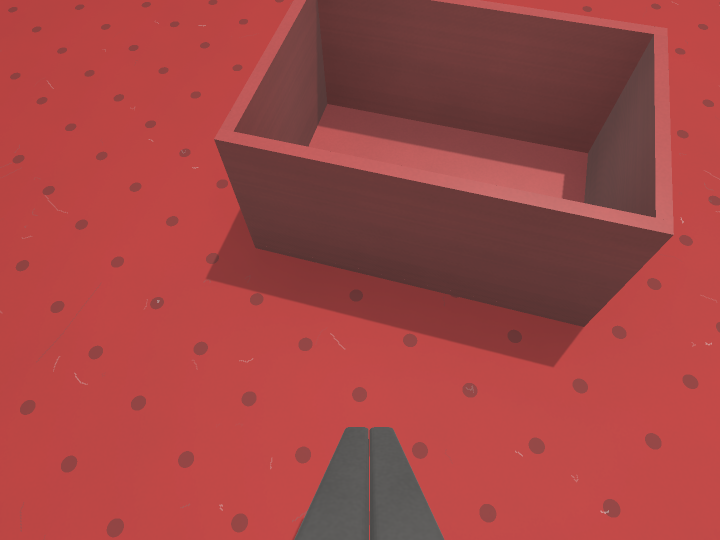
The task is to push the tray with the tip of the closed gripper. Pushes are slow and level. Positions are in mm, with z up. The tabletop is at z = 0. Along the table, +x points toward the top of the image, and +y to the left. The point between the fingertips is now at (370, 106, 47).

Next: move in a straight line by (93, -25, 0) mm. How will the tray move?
It slides along with almost no turn.
